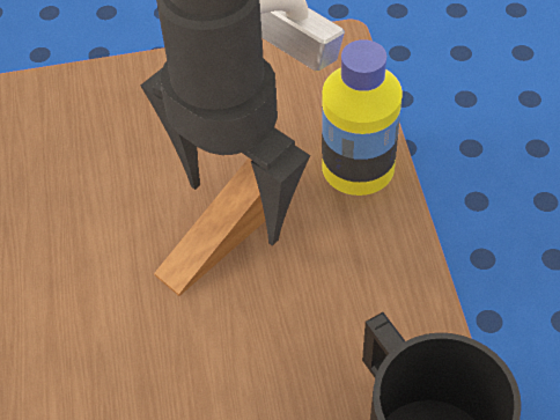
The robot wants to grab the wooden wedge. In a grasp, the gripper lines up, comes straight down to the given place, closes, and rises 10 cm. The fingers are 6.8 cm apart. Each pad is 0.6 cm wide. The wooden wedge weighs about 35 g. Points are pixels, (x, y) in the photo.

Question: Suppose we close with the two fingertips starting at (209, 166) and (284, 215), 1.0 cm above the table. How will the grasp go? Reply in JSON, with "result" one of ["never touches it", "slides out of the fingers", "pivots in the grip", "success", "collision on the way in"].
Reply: {"result": "success"}
